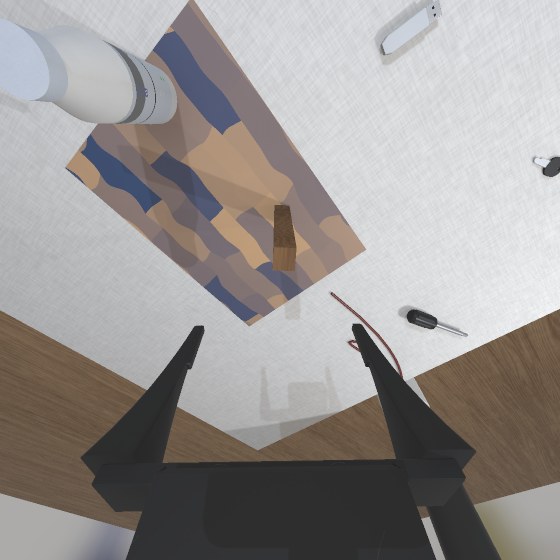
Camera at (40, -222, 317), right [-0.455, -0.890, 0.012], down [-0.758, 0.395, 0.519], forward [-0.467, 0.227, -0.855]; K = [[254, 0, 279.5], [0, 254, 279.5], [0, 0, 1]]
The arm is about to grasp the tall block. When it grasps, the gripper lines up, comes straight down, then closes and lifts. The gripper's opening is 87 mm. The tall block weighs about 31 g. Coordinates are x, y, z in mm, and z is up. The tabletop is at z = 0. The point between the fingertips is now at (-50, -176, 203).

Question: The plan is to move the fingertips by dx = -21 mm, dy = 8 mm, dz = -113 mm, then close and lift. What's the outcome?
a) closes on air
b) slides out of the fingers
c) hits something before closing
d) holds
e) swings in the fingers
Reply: a
